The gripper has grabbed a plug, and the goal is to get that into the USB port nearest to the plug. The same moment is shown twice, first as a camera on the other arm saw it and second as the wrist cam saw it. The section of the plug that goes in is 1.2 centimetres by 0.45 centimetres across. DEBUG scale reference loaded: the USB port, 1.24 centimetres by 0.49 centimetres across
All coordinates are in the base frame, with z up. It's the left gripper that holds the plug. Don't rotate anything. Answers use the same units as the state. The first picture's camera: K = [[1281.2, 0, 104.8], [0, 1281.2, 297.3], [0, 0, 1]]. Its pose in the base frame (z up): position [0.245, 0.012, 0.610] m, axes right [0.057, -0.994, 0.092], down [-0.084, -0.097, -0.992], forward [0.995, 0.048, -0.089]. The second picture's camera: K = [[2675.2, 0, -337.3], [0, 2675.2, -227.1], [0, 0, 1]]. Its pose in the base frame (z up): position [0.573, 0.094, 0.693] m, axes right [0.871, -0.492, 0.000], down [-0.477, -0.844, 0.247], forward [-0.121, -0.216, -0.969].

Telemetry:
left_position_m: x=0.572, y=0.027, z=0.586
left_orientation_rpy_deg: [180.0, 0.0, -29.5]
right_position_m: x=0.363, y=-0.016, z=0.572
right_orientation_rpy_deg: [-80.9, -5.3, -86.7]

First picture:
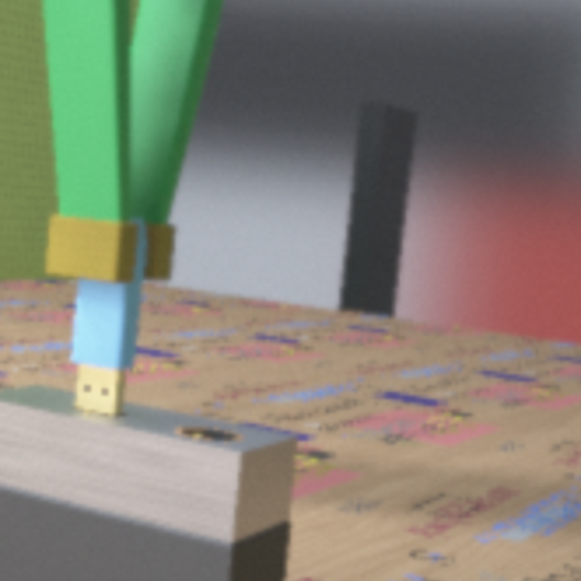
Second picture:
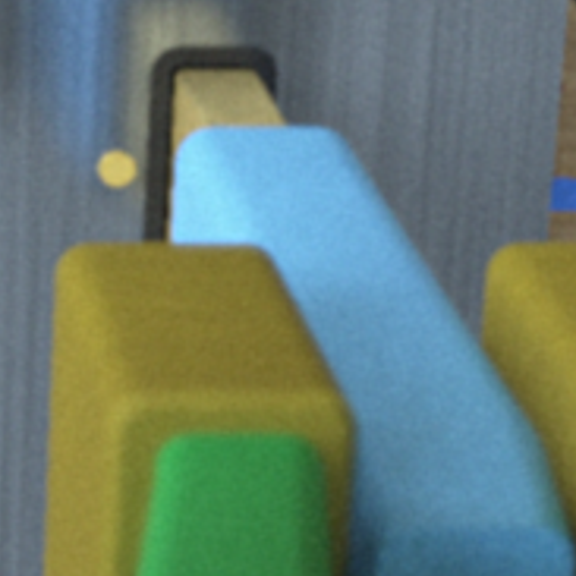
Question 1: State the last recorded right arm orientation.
[-80.9, -5.3, -86.7]
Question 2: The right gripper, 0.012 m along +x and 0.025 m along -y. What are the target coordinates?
x=0.375, y=-0.041, z=0.572
